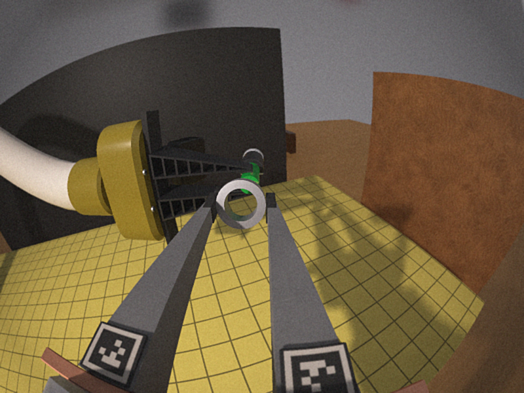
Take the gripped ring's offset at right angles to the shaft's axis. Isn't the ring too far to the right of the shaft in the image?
No
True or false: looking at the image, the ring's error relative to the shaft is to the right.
False
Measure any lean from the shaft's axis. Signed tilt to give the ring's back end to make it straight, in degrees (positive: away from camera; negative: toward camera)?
+16°
